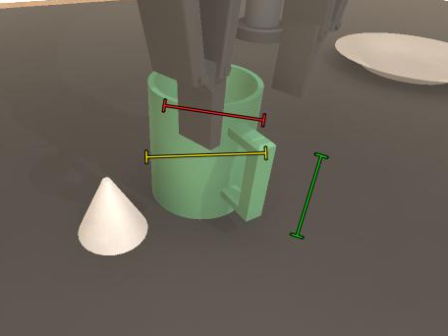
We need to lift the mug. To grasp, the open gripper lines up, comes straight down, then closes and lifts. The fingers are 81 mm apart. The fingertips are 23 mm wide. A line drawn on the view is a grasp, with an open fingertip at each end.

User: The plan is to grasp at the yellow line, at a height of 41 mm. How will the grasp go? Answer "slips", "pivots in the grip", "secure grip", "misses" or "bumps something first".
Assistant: secure grip
